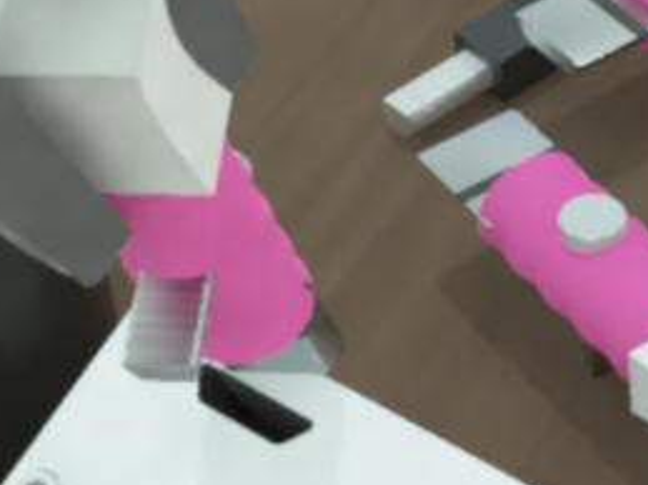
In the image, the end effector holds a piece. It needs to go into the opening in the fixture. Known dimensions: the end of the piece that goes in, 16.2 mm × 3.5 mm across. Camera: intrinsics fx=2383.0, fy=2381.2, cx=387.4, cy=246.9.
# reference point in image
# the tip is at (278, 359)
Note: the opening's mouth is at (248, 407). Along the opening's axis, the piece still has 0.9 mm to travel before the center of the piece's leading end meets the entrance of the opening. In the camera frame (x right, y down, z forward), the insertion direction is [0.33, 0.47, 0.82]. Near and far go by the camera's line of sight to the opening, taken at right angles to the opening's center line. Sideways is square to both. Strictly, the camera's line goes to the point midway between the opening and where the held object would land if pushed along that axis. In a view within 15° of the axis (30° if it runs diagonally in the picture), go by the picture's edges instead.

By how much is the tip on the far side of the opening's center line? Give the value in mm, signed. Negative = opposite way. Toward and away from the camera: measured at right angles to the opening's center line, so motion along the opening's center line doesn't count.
1.5
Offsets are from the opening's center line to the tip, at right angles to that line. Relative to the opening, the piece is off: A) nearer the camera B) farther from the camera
B
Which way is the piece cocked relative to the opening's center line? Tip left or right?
Left
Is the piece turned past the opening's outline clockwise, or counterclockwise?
counterclockwise
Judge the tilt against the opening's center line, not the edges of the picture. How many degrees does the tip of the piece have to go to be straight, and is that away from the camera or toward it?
6°, toward the camera
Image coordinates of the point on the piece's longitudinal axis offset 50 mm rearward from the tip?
(139, 149)
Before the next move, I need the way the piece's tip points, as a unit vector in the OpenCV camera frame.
[0.22, 0.44, 0.87]
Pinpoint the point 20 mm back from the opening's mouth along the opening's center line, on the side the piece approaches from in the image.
(176, 328)
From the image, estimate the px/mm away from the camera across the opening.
7.3
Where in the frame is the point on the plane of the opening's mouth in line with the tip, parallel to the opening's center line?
(281, 362)
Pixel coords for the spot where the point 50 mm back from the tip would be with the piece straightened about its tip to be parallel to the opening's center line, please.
(87, 133)
